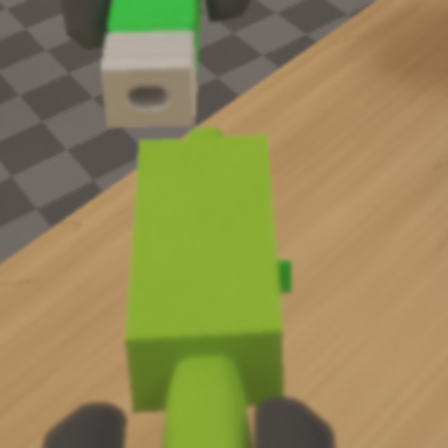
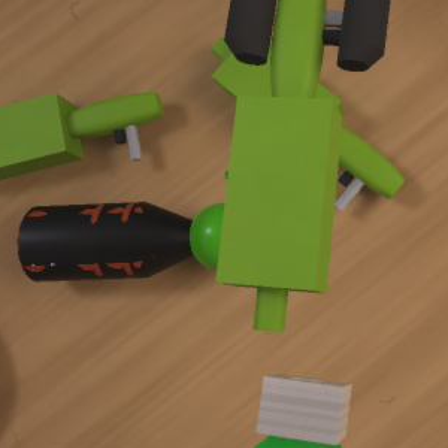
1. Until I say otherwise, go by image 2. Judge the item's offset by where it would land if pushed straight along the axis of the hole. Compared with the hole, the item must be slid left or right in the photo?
Right

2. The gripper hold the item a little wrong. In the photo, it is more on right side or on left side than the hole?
Left side

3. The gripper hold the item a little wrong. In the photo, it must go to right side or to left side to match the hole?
Right side

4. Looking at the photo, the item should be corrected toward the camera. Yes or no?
Yes

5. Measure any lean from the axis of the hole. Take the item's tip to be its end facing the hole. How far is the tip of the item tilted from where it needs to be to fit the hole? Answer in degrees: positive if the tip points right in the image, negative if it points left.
+2°

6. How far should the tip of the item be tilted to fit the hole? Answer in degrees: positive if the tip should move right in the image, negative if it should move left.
-2°

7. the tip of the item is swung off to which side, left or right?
right
